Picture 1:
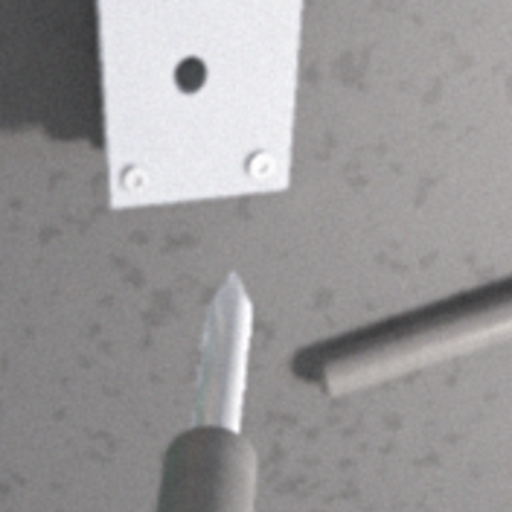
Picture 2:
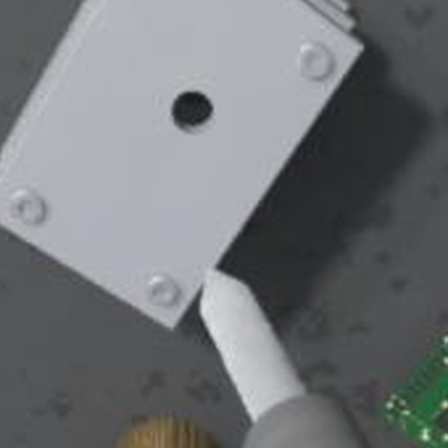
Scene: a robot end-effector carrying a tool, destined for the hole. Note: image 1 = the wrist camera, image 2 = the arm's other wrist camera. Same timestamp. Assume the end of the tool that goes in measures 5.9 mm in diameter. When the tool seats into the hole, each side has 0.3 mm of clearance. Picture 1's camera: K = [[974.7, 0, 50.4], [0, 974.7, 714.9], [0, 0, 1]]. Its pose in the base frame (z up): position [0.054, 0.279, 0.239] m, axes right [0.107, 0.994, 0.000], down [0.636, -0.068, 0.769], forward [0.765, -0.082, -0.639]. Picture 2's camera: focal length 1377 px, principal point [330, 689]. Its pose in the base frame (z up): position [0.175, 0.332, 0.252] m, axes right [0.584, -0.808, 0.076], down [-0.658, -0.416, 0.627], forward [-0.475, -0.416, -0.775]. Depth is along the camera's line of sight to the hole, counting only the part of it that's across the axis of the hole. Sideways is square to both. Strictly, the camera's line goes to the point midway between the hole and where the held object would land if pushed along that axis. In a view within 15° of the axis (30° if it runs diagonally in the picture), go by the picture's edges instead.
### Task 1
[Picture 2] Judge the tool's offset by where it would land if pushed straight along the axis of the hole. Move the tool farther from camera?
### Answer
Yes
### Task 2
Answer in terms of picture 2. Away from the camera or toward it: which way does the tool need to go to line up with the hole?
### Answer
away
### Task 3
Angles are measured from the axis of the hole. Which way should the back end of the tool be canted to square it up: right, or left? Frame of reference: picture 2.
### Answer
It should be canted left.
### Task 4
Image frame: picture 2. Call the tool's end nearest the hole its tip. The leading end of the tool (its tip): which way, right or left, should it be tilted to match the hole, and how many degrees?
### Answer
Right, 12°
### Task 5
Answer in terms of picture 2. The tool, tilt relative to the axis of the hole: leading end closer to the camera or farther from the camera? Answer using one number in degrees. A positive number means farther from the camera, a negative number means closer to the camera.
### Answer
-1
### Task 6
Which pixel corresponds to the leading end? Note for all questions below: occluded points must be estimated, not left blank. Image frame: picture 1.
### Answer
[233, 274]
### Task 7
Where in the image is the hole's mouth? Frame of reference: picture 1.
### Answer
[190, 75]
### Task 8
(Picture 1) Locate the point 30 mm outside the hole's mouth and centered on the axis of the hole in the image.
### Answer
[206, 138]
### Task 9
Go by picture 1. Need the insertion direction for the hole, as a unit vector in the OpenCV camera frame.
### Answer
[0.00, -0.77, 0.64]
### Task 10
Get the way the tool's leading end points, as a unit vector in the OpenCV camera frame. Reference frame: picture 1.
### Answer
[0.17, -0.82, 0.54]
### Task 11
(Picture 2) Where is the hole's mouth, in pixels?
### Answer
[192, 112]
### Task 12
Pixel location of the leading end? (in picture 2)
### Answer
[210, 271]
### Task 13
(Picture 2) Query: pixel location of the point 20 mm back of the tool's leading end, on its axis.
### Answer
[251, 352]
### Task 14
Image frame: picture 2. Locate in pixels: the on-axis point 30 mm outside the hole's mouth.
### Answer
[192, 179]
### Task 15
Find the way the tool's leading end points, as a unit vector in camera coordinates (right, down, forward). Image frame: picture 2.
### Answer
[-0.28, -0.63, 0.72]
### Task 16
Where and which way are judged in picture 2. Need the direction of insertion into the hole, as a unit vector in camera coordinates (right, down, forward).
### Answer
[-0.08, -0.63, 0.78]
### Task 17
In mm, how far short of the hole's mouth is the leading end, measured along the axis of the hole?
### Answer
69.8 mm
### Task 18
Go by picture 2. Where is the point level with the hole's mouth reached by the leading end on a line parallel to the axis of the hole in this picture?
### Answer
[206, 92]
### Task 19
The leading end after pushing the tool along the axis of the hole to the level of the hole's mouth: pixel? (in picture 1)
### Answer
[189, 98]
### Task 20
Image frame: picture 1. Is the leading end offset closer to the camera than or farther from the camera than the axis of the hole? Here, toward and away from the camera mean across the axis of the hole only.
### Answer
farther
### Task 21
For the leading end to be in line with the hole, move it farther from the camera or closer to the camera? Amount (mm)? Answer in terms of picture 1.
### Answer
3.6 mm closer
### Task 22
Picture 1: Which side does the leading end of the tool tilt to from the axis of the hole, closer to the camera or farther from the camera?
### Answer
closer
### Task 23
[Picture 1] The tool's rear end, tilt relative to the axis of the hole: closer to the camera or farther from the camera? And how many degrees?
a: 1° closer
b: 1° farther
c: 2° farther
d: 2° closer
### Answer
c
